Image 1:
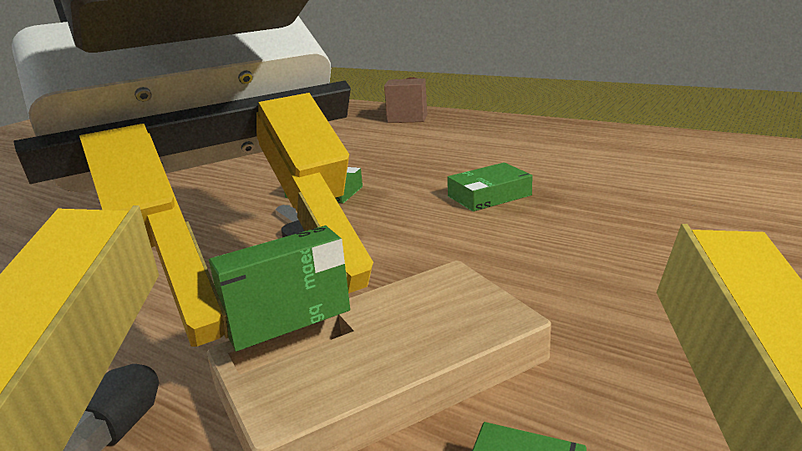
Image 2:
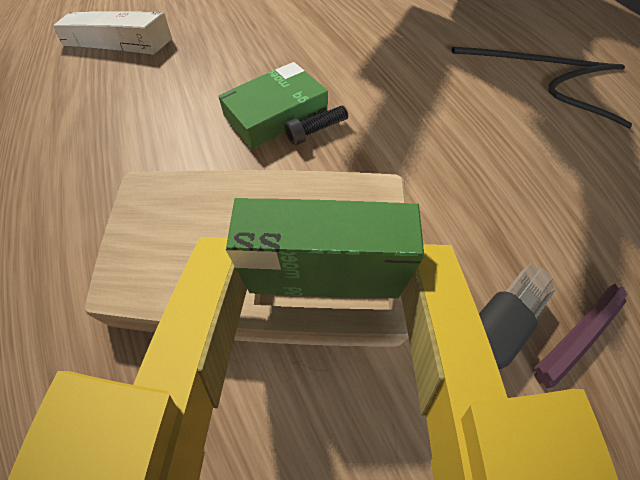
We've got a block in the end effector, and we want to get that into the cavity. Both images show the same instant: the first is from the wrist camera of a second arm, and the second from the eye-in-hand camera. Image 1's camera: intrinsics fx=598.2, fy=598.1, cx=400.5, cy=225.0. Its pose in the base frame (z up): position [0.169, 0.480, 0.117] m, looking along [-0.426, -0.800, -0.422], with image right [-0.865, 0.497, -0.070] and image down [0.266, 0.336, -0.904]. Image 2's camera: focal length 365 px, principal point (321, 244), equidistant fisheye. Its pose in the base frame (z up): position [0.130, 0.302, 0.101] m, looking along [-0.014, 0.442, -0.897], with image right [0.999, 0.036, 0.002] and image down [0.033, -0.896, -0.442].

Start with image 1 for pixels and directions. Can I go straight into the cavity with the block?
Yes. It's lined up and straight, so guide it straight in.
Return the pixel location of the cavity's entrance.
(292, 342)
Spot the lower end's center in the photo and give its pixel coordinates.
(289, 322)
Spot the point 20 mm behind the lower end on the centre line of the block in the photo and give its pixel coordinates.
(278, 262)
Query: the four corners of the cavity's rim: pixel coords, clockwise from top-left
(228, 353), (338, 313), (354, 331), (239, 374)
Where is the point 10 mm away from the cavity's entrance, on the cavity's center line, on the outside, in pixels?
(287, 313)
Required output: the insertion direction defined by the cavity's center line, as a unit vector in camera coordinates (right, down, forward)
[0.07, 0.90, 0.42]
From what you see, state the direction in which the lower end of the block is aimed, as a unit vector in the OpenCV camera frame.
[0.07, 0.90, 0.42]
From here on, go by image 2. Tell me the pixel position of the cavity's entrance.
(324, 286)
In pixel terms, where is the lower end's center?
(324, 275)
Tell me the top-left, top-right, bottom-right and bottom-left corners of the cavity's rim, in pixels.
(258, 262), (392, 267), (394, 309), (253, 304)
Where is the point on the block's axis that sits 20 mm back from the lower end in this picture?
(325, 236)
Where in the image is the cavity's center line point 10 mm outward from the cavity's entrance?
(325, 271)
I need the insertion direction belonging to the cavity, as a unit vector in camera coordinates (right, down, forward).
[0.00, 0.44, 0.90]
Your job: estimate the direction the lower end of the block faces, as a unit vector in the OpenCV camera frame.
[0.00, 0.44, 0.90]
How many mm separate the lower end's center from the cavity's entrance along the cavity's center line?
7 mm
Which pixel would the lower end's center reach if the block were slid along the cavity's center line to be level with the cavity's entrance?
(324, 285)
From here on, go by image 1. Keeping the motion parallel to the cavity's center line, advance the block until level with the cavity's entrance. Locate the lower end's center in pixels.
(292, 342)
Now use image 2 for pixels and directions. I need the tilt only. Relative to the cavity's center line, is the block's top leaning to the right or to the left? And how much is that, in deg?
0°
